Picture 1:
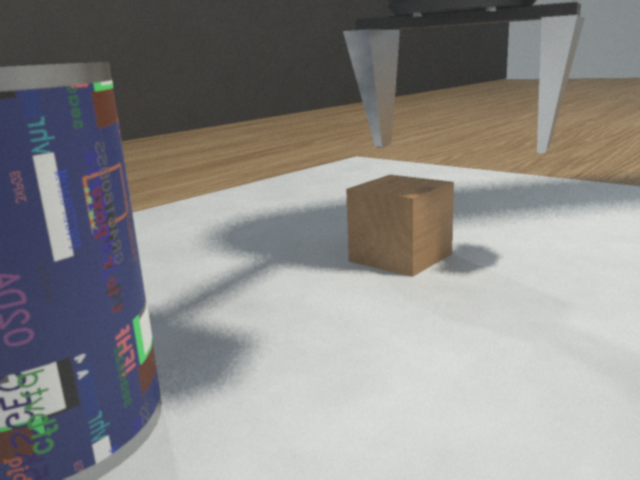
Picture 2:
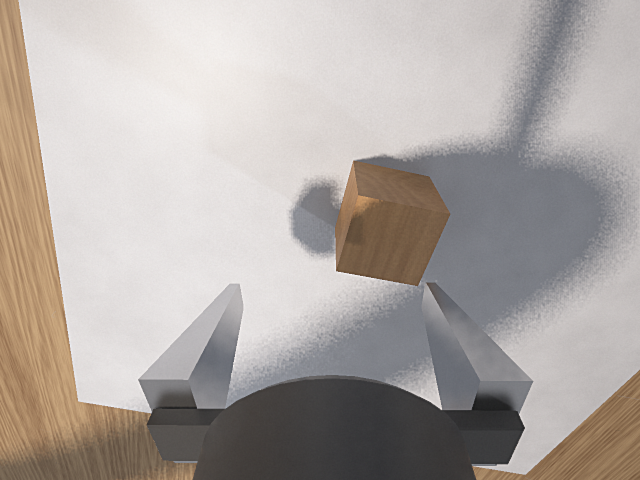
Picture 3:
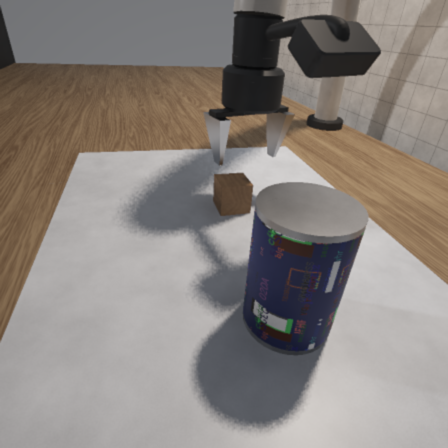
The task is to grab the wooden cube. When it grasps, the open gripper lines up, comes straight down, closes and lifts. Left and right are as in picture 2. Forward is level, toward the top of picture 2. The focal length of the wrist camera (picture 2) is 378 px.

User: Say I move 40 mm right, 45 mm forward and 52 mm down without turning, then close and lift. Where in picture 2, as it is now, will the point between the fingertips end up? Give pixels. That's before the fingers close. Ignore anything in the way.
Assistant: [415, 155]

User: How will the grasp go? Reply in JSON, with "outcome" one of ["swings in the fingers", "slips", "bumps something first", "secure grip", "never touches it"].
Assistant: {"outcome": "slips"}

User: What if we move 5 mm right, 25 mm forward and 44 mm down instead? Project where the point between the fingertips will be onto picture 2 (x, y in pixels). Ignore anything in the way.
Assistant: [343, 198]

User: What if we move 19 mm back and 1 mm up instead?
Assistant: [331, 327]

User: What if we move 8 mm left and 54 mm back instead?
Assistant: [314, 375]

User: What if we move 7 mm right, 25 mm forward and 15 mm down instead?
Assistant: [349, 227]
